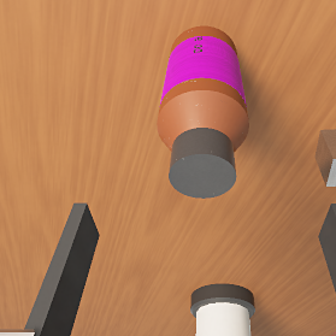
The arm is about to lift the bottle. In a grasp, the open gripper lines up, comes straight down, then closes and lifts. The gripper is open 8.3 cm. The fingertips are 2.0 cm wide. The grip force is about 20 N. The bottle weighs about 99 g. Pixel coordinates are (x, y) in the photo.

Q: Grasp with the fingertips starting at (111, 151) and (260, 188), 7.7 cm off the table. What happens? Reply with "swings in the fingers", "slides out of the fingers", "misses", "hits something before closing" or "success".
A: slides out of the fingers
